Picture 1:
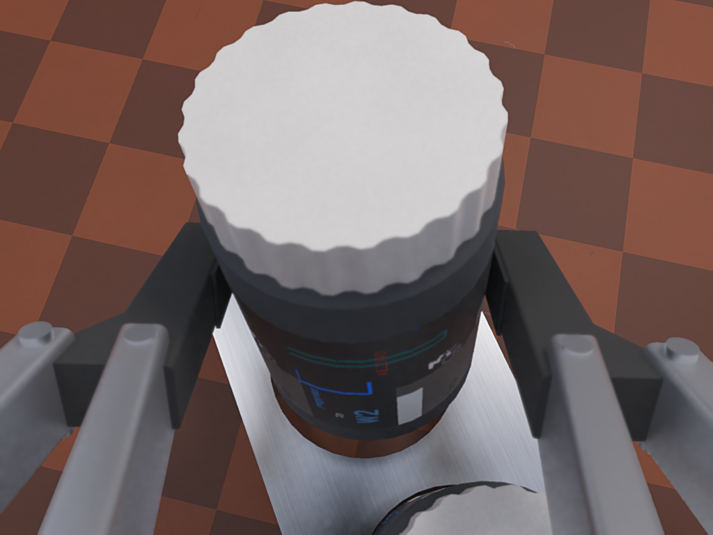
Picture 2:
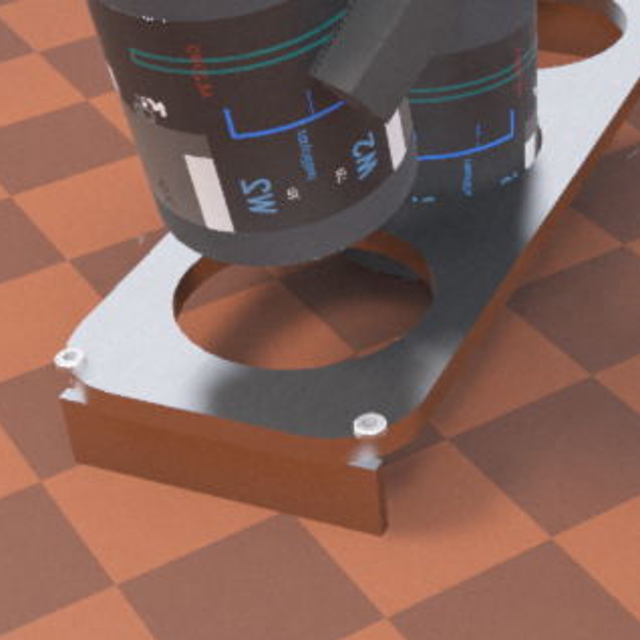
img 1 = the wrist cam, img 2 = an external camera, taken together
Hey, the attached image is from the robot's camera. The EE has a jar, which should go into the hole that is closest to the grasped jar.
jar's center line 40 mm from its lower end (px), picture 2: (242, 3)
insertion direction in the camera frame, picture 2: [0.04, 0.76, 0.64]
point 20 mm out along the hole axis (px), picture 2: (293, 203)
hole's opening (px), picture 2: (303, 290)
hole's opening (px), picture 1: (363, 361)
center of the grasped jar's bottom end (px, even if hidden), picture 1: (369, 342)

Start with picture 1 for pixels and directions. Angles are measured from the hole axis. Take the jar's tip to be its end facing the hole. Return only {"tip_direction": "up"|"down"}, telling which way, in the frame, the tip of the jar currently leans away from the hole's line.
{"tip_direction": "down"}

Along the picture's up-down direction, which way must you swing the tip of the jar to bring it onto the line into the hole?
Upward
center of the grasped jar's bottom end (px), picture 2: (288, 181)
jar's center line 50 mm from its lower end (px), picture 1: (355, 228)
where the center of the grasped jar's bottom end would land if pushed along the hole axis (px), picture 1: (367, 362)
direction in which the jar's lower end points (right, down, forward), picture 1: [0.07, 0.51, 0.86]
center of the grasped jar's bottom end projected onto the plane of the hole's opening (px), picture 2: (301, 287)
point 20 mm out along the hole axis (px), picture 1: (365, 344)

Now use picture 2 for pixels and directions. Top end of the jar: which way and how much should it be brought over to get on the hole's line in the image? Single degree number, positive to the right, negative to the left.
6°

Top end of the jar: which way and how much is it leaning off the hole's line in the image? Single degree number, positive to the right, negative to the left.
-6°
